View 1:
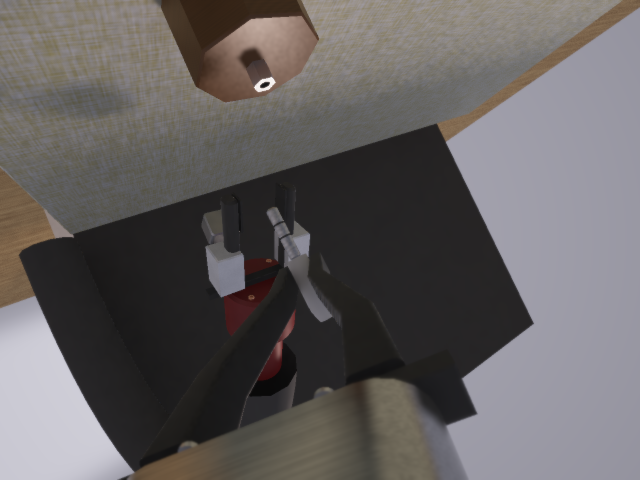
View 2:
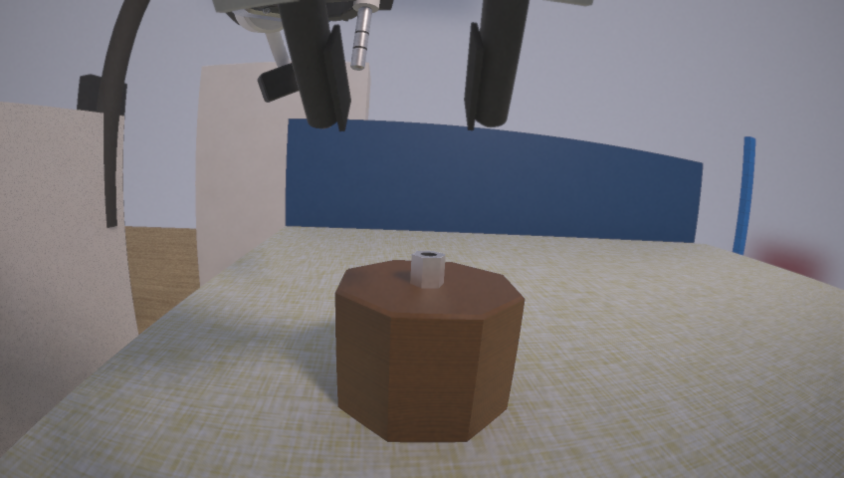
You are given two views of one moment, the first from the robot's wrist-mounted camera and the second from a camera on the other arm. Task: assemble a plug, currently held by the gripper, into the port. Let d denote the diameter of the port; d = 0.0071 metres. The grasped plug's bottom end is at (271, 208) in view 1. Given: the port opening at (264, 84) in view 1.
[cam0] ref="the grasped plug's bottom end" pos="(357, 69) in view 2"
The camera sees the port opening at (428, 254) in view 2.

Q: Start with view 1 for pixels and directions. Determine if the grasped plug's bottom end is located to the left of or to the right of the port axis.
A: Left
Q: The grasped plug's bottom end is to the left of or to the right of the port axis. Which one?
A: Left
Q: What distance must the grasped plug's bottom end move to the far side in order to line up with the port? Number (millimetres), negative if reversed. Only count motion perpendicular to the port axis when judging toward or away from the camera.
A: 25.5
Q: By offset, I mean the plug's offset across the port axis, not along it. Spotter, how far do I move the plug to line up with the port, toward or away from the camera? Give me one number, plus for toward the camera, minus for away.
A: -25.5 mm
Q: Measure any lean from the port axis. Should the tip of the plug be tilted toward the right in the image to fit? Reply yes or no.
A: yes
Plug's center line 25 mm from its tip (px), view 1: (292, 250)
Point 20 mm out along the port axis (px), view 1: (277, 113)
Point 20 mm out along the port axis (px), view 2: (431, 206)
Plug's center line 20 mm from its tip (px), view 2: (362, 27)
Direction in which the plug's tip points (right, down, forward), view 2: [-0.10, 0.98, 0.15]
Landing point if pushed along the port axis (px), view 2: (348, 245)
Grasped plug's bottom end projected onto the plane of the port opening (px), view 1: (214, 81)
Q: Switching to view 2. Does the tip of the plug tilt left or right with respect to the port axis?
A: Left
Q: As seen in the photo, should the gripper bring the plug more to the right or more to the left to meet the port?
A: It should bring it more to the right.
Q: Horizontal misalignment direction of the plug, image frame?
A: left
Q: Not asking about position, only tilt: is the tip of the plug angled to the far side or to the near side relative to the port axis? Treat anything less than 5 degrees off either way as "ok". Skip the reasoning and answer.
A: ok
